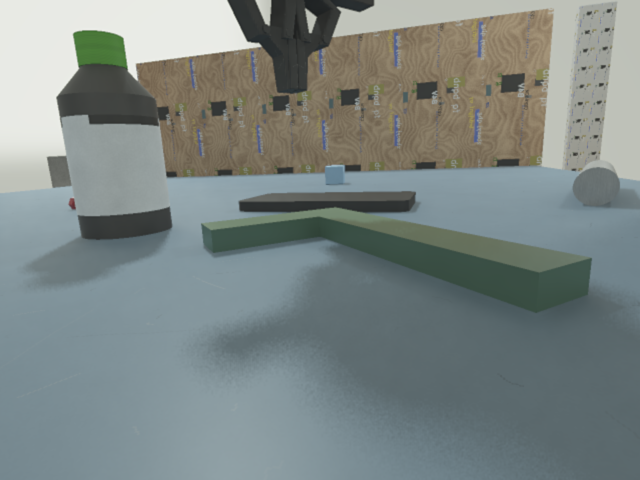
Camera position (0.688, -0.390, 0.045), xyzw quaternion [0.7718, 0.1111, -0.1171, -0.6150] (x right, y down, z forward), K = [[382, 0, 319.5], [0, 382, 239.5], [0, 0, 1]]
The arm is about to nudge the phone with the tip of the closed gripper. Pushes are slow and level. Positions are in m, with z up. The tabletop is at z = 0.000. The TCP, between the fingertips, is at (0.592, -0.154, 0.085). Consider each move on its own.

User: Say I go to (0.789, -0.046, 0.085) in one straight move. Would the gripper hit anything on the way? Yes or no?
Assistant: No

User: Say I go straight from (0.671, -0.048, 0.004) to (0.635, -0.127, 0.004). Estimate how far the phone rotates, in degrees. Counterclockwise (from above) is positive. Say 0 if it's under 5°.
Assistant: -21

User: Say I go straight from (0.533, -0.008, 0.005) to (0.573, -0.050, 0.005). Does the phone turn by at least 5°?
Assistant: Yes

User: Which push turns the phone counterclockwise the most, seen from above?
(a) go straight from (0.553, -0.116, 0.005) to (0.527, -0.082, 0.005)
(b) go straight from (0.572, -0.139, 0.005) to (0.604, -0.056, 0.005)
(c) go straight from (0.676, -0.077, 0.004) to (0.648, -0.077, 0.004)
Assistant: (b)

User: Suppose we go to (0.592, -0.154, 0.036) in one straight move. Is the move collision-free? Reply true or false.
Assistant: true

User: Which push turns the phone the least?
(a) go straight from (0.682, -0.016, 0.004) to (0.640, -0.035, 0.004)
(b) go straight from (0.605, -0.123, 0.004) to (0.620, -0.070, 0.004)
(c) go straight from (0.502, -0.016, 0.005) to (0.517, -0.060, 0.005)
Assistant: (a)

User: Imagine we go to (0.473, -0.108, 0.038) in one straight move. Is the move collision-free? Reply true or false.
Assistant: false

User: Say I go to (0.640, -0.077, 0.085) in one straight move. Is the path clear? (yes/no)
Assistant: yes

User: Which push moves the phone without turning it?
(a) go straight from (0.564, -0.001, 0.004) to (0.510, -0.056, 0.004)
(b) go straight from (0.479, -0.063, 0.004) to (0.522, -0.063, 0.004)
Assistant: (b)

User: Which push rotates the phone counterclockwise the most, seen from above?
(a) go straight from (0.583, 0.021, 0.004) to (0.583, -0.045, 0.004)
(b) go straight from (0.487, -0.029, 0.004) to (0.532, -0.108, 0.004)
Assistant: (b)
